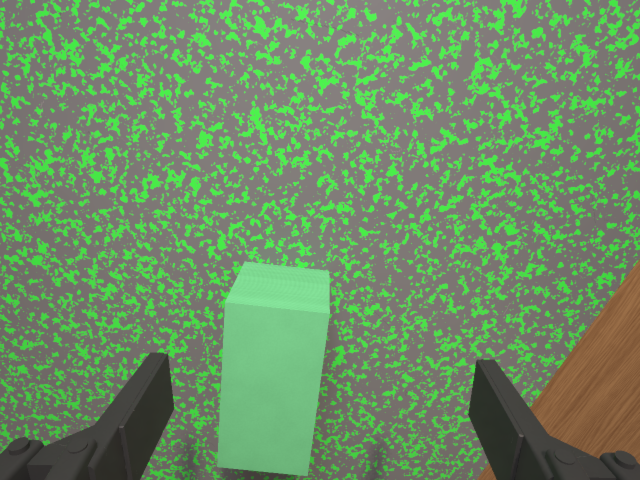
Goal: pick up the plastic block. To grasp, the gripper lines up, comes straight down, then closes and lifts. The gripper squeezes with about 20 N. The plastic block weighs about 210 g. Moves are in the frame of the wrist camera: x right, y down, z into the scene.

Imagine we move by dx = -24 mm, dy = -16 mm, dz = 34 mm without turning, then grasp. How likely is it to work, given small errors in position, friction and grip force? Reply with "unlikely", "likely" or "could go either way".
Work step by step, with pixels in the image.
Open fingertips: (142, 319) and (389, 324)
Their height above the table: 60 mm
Way in: clear.
Between the pads: nothing. They close 10 mm short of it.
Answer: unlikely

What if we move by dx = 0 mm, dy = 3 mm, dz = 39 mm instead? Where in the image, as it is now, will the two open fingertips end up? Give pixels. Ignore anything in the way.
(201, 358) and (441, 363)

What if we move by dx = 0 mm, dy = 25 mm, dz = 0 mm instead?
(171, 450) and (472, 457)

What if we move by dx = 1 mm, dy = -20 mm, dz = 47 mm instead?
(206, 307) and (437, 311)

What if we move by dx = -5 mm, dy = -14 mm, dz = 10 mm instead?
(166, 338) and (449, 343)

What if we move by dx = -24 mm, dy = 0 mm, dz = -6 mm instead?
(98, 386) and (409, 393)

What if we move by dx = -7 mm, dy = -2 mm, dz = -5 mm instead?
(148, 378) and (457, 384)
